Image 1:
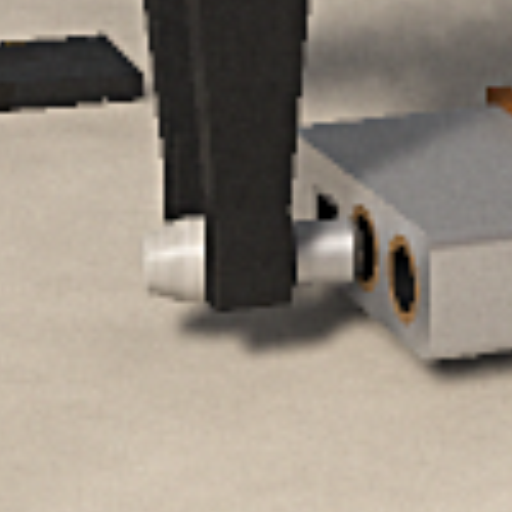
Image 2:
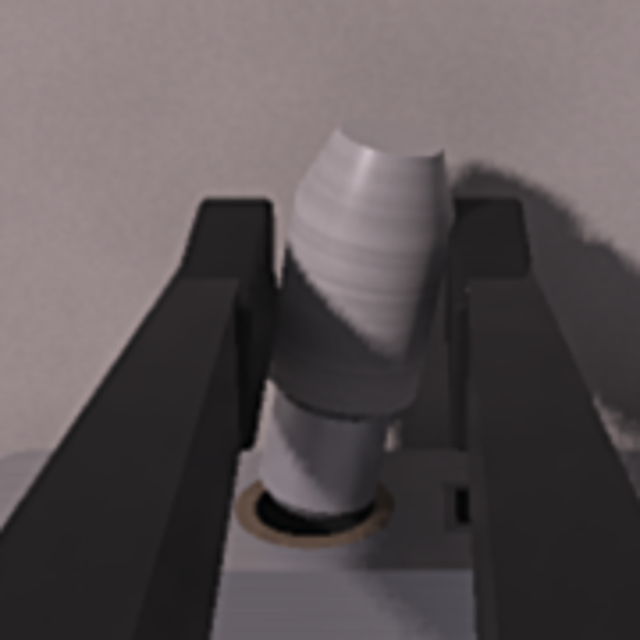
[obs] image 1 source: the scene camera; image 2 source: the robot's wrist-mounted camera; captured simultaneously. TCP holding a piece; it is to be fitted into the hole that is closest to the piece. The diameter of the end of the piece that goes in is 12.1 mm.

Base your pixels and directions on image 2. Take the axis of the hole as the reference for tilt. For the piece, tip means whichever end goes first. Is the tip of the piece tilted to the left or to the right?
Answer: The tip is tilted to the left.

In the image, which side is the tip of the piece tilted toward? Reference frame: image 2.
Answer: Left
